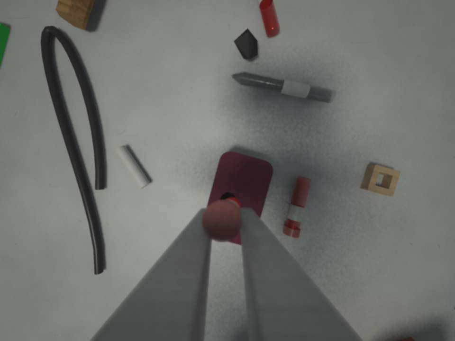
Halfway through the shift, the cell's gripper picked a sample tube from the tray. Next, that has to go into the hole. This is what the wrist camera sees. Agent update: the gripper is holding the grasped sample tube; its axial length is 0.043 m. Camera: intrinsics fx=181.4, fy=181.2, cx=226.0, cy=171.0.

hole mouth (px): (228, 200)
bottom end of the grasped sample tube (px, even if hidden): (231, 206)
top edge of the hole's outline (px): (228, 192)
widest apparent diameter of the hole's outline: 16 px
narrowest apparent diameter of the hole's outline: 16 px
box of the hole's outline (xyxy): [220, 192, 236, 208]
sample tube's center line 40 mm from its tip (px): (222, 219)
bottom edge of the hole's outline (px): (228, 208)
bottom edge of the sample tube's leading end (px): (231, 214)
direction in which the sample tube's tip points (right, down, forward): [0.10, 0.09, 0.99]
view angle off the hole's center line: 10.9°
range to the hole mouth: 11.7 cm
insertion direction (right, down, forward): [0.00, -0.03, 1.00]
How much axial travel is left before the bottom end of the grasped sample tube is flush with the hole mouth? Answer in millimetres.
Hard to tell from nearly end-on: about 19 to 31 mm. A look from the side would help.
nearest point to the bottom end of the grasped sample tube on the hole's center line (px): (228, 208)
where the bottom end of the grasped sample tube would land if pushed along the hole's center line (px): (230, 198)
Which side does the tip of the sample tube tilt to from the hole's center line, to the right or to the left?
right
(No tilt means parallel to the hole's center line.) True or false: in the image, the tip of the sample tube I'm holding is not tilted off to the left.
True
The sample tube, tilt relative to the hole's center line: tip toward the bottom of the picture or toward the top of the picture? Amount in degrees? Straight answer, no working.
down, 7.0°
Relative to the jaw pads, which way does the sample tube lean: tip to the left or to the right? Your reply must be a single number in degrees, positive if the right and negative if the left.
5.5
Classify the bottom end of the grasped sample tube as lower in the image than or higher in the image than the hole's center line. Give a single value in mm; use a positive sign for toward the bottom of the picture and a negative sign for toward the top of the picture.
-0.9
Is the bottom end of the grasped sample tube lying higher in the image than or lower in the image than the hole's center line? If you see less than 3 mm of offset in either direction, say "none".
none
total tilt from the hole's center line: 8.9°
